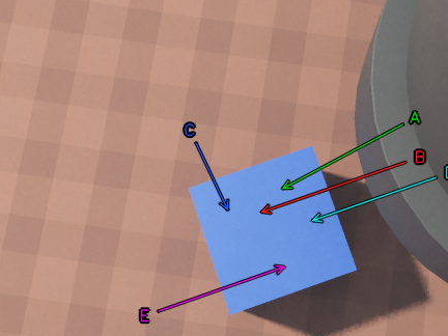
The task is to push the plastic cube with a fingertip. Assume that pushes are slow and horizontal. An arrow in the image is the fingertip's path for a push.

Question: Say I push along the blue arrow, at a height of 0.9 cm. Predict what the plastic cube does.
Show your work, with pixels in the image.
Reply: The push goes from (195, 142) to (227, 209).
In the image, it goes mostly down.
The center of mass is at (273, 232).
The push's line passes left of the center of mass.
Pushing down, left of the center of mass, turns it counterclockwise.
Answer: It slides, and turns counterclockwise by about 10° (seen from above).
